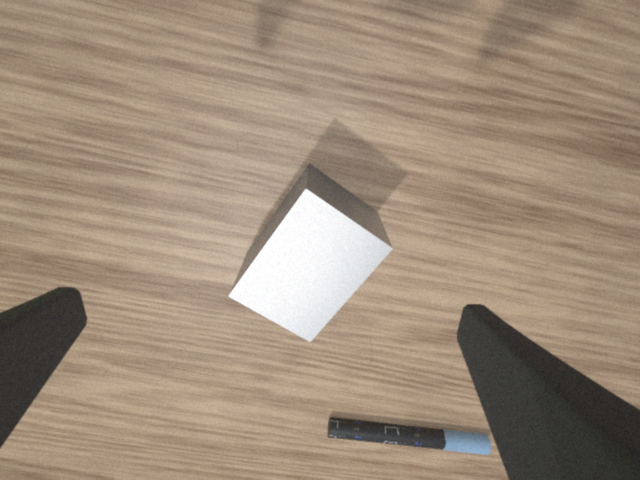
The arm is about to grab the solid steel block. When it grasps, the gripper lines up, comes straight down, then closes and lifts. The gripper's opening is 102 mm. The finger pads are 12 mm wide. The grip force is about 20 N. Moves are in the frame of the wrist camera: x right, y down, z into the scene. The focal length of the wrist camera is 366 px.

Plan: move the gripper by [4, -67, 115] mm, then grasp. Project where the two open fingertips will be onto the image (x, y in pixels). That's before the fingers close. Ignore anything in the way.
[218, 156] and [392, 164]

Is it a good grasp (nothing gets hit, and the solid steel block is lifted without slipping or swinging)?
No.

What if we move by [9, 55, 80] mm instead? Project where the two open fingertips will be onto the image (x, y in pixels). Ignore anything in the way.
[208, 389] and [416, 397]

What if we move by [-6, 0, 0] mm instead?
[61, 305] and [437, 321]

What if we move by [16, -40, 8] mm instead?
[155, 165] and [502, 181]

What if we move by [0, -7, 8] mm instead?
[100, 277] and [449, 291]
